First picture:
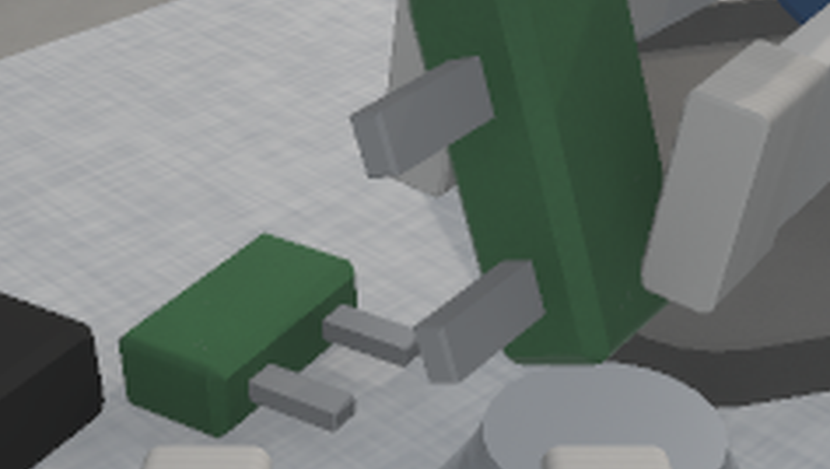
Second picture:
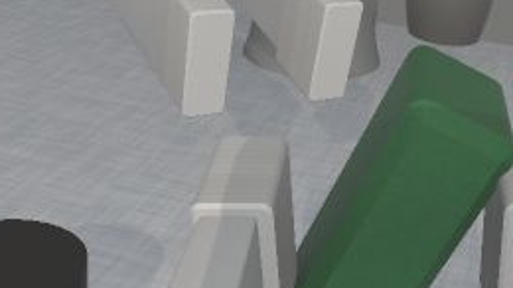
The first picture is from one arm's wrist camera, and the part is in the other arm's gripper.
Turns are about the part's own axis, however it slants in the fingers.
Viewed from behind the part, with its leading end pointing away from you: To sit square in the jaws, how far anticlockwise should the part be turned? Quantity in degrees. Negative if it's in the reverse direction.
28
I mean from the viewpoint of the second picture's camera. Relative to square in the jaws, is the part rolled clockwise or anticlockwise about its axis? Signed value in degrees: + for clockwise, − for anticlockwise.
28
